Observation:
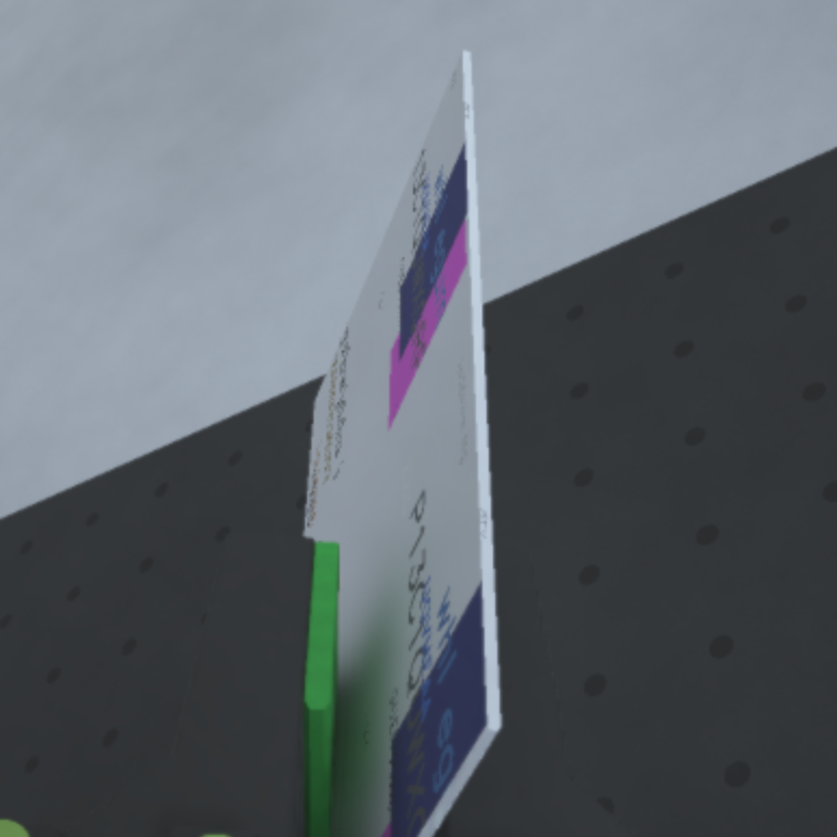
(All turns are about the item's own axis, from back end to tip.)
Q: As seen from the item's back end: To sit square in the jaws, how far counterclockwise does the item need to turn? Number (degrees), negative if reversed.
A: 17
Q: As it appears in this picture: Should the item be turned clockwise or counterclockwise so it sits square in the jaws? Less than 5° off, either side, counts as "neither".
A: counterclockwise
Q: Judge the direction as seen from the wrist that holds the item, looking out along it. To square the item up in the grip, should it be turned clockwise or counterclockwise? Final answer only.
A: counterclockwise
